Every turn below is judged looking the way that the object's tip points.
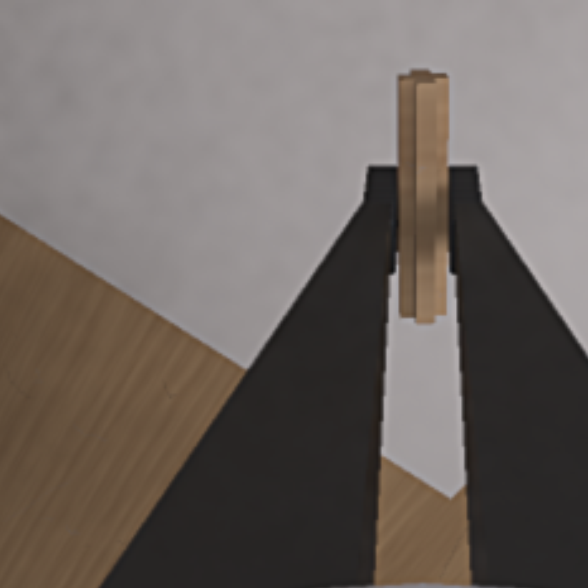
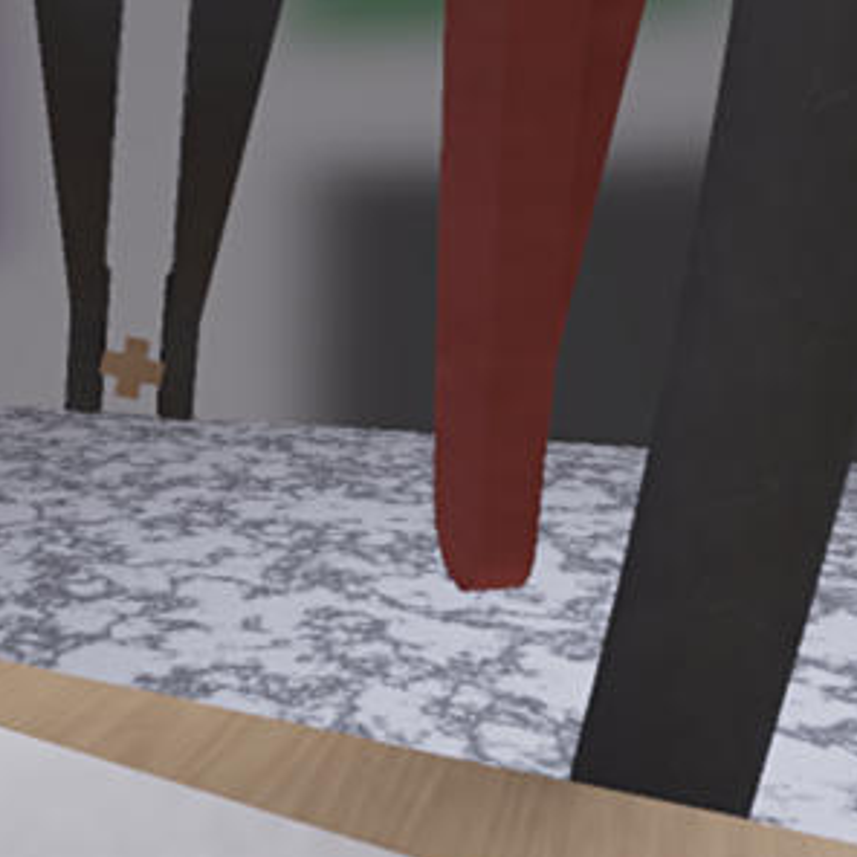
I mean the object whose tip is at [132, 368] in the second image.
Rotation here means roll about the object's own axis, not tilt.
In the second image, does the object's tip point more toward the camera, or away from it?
Toward
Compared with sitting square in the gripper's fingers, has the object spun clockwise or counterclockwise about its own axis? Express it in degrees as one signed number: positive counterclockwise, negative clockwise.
8
